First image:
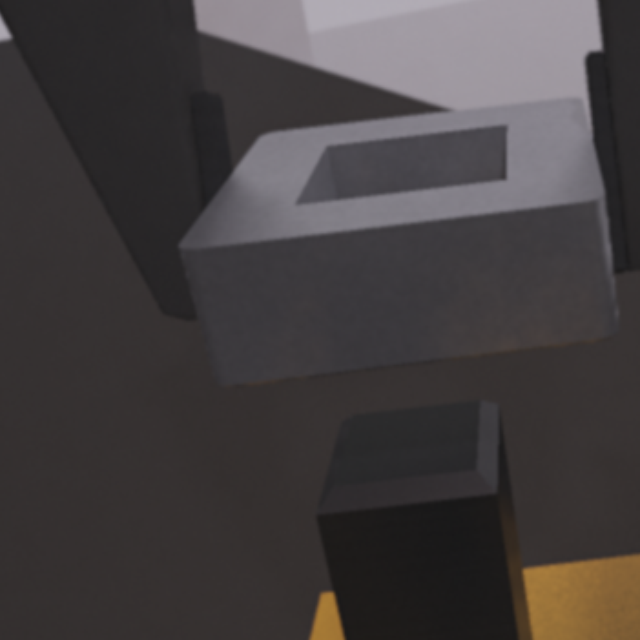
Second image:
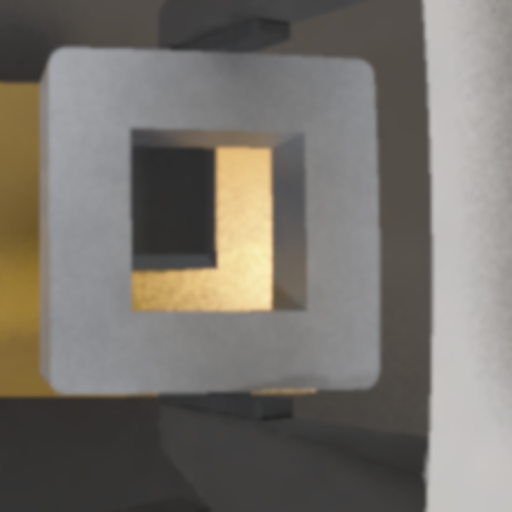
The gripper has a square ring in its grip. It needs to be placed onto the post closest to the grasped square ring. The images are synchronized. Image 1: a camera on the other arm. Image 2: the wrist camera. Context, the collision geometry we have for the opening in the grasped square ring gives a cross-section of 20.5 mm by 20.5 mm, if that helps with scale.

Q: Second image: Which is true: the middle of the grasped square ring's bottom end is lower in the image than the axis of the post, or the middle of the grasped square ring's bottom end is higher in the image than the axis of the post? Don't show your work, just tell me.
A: Lower
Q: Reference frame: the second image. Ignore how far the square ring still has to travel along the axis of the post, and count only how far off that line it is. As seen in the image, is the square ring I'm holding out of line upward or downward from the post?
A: downward
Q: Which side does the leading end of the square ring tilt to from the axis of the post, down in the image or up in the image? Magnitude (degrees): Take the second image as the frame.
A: Down, 1°
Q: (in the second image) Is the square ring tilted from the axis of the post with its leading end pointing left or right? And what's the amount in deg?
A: 0°
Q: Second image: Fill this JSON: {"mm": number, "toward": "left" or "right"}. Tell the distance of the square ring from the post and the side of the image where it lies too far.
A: {"mm": 1.6, "toward": "right"}
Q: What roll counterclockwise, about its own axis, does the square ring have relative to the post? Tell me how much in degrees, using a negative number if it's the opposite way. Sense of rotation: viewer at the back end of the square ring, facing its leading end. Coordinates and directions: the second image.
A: 0
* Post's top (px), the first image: (411, 440)
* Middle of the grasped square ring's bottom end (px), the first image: (431, 284)
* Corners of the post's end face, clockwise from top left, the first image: (352, 414), (480, 400), (476, 469), (333, 486)
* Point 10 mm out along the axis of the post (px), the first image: (397, 363)
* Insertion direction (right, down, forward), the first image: [0.09, 0.92, 0.39]
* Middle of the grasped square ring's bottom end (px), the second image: (193, 228)
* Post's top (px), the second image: (154, 200)
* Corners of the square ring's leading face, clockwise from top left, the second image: (39, 73), (333, 82), (337, 379), (39, 384)
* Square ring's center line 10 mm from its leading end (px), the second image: (211, 222)
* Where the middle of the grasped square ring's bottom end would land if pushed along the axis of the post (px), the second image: (165, 234)
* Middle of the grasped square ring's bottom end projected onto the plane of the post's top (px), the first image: (454, 428)
